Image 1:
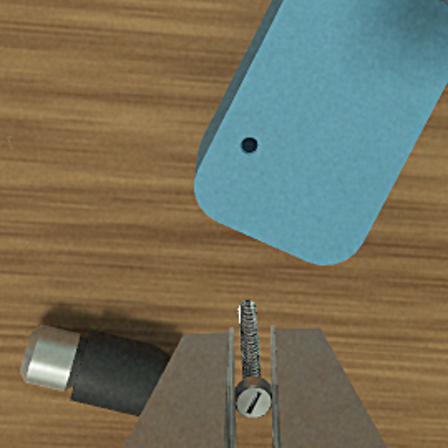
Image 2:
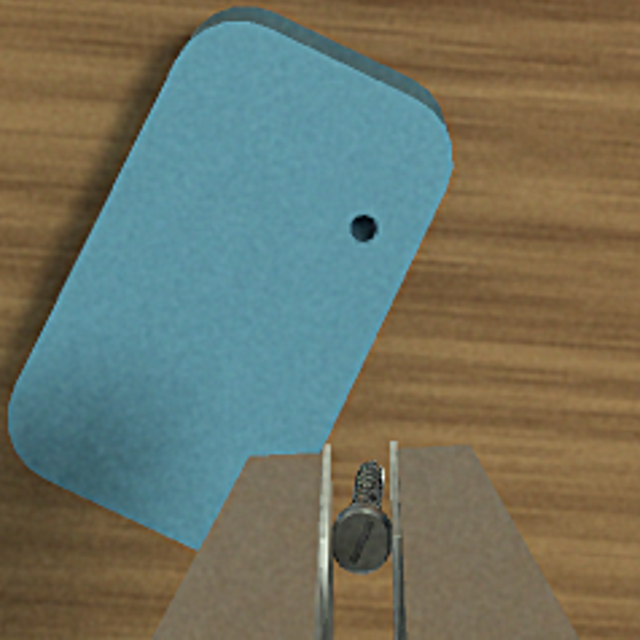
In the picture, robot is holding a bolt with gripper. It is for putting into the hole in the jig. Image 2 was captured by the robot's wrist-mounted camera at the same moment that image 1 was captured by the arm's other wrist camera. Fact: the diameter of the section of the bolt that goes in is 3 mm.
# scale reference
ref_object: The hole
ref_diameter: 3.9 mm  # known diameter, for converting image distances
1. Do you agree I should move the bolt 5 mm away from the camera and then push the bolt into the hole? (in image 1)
No. Tilt the bolt's tail end 3° left and 6° toward the camera, pivoting on its tip. Then make that move, and slide it straight in.
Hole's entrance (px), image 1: (249, 145)
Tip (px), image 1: (247, 306)
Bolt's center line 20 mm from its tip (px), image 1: (252, 388)
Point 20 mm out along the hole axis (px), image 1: (249, 180)
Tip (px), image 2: (370, 475)
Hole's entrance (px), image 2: (363, 229)
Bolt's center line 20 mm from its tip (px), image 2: (362, 532)
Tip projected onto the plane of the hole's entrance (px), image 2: (365, 265)
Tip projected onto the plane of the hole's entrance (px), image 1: (248, 124)
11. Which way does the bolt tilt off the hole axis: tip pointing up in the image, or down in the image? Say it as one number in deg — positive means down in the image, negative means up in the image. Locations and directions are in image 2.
6
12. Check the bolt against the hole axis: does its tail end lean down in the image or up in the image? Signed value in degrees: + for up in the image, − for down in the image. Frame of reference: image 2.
6
